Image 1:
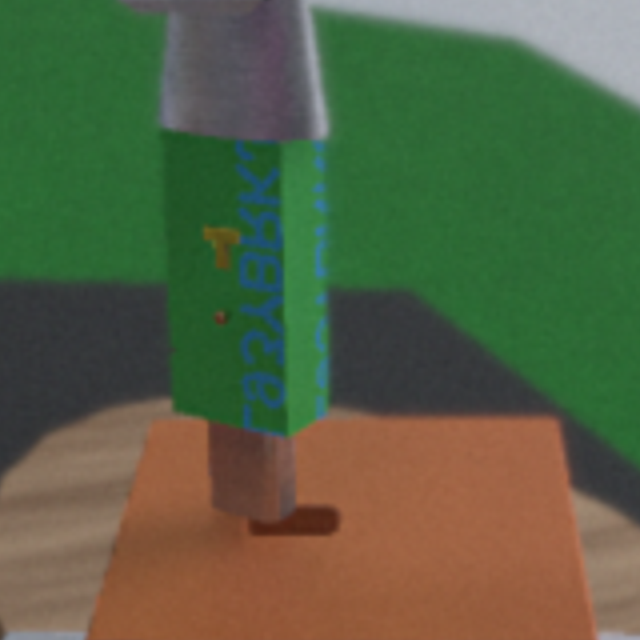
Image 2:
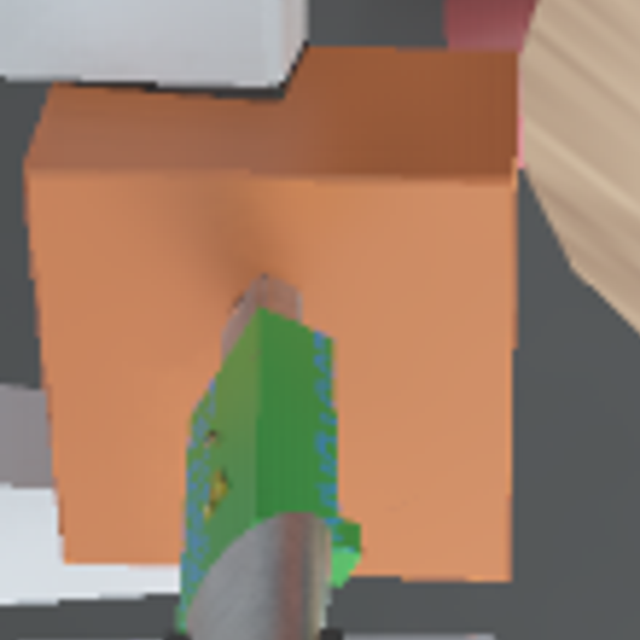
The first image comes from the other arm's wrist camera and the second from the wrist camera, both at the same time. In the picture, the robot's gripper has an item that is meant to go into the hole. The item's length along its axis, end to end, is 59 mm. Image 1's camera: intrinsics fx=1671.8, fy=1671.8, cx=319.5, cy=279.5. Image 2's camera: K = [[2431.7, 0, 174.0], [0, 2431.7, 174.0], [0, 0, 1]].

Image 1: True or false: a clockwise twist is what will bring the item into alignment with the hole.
False

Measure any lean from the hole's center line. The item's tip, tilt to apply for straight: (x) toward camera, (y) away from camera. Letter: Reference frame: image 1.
y

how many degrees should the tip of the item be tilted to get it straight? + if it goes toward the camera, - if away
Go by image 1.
-5.3°

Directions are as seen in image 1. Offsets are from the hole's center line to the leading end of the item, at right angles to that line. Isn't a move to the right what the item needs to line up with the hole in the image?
Yes
